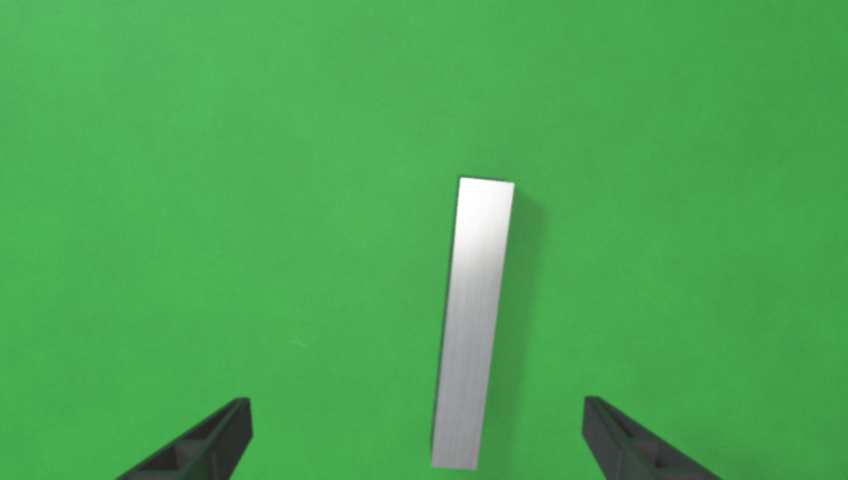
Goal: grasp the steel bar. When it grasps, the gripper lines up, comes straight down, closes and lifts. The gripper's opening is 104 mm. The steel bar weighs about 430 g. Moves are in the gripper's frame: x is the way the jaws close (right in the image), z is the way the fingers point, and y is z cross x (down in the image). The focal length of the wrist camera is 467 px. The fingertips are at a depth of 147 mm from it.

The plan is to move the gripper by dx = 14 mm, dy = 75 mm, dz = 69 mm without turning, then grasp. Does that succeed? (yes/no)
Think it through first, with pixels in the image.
Open fingertips: (341, 471) and (551, 469)
Their height above the table: 4 mm
Way in: clear.
Between the pads: nothing. They close 6 mm to the side of it.
Answer: no

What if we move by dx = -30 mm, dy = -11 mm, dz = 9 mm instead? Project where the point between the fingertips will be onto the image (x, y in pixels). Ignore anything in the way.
(325, 368)

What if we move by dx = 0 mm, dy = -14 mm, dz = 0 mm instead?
(418, 374)
